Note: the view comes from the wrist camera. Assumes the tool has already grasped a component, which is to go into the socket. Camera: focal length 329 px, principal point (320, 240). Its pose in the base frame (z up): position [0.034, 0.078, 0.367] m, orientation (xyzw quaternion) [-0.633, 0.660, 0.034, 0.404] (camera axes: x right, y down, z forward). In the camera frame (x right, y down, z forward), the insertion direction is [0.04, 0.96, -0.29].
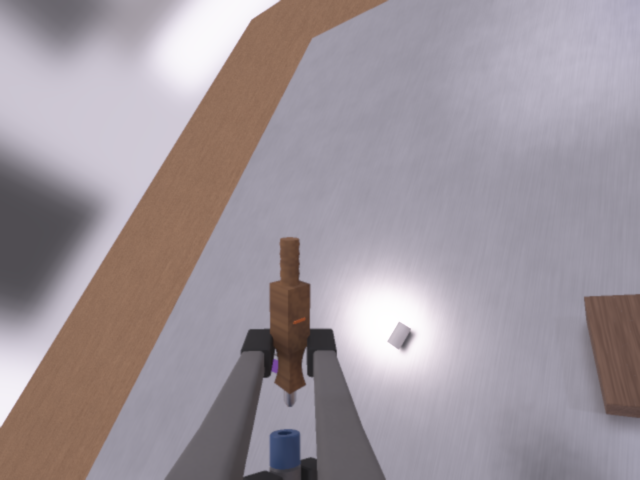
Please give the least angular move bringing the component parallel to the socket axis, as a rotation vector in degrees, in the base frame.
[-5, 20, 17]
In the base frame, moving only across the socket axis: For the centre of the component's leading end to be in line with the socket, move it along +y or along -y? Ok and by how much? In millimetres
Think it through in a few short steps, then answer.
Move right ≈ -2.0 mm, along [0.18, -0.75, -0.64]
Move to the far side ≈ -2.1 mm, along [0.21, 0.66, -0.72]
y: -2.0 × -0.75 + -2.1 × 0.66 = 0.1 mm
So: +y, 0.1 mm
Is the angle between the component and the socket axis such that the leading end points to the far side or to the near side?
far side
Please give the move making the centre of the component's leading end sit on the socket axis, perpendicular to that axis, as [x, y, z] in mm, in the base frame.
[-0.8, 0.1, 2.8]
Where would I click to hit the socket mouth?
(285, 432)
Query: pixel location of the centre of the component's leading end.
(290, 404)
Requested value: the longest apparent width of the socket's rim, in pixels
15 px
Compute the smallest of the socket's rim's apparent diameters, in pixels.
4 px
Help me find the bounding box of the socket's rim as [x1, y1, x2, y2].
[277, 430, 292, 434]
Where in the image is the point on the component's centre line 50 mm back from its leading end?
(289, 279)
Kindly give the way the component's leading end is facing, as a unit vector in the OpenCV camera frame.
[-0.01, 0.98, 0.18]
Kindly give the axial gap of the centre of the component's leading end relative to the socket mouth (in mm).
9.0 mm
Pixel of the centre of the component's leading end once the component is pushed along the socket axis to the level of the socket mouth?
(290, 430)
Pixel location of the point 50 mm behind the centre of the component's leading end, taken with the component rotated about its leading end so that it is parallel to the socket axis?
(289, 276)
